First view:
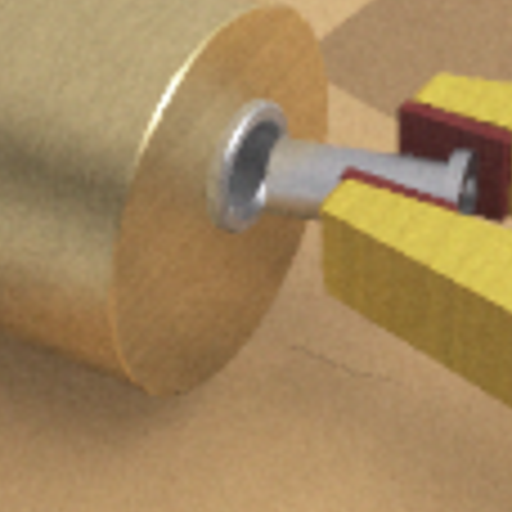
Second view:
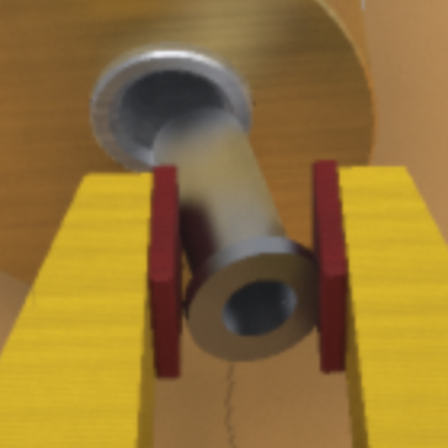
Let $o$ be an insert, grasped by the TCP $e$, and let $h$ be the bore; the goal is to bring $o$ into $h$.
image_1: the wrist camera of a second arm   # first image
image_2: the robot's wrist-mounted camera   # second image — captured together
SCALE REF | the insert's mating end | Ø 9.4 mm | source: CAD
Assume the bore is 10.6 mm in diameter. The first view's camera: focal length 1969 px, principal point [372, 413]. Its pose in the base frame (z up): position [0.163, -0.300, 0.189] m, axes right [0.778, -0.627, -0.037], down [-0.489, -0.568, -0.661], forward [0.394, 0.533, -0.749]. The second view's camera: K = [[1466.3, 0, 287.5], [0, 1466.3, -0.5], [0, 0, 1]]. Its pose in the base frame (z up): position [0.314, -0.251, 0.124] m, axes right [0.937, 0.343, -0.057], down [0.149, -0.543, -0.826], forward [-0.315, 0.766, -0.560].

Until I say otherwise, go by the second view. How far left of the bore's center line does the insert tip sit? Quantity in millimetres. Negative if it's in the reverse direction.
-2.7

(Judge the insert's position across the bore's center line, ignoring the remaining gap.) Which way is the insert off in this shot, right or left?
It's off to the right.

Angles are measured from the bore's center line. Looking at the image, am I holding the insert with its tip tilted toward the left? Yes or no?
Yes

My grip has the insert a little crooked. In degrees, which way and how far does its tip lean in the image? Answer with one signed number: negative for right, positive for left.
13°

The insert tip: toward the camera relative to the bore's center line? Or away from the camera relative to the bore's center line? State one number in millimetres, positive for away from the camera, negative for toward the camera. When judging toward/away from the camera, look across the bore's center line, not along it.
2.2

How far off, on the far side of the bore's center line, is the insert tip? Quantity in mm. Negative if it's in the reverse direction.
2.2

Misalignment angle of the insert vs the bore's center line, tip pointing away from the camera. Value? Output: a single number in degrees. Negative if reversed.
2

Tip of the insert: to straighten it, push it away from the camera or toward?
Toward
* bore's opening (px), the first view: [255, 169]
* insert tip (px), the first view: [276, 176]
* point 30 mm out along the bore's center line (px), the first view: [482, 247]
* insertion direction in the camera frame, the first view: [-0.88, -0.34, 0.34]
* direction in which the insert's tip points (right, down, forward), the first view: [-0.96, -0.17, 0.21]
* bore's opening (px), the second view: [171, 119]
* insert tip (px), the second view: [198, 145]
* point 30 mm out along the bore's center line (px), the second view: [162, 347]
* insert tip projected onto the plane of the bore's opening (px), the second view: [198, 137]
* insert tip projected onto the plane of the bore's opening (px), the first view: [268, 173]
